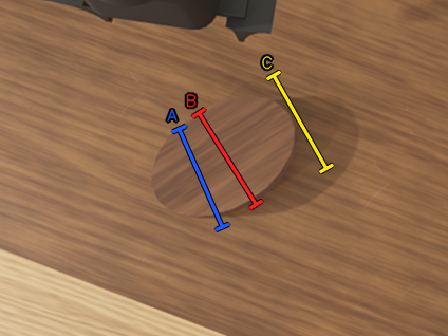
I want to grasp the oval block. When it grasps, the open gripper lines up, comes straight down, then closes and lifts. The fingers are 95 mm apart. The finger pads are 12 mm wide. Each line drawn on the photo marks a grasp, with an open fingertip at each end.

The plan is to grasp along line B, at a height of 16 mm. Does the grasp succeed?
Yes.
